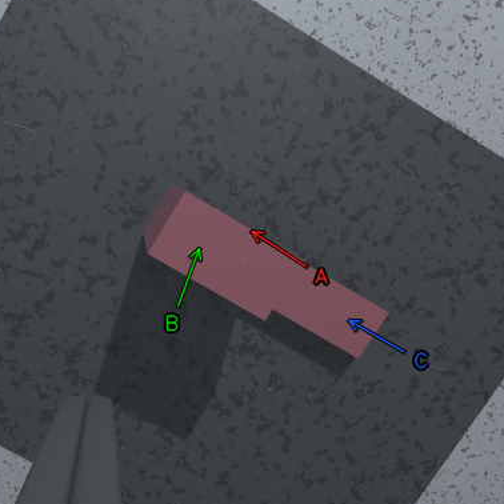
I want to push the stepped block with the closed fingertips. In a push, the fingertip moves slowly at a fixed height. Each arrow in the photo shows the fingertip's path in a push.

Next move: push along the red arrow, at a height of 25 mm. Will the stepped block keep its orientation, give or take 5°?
No.
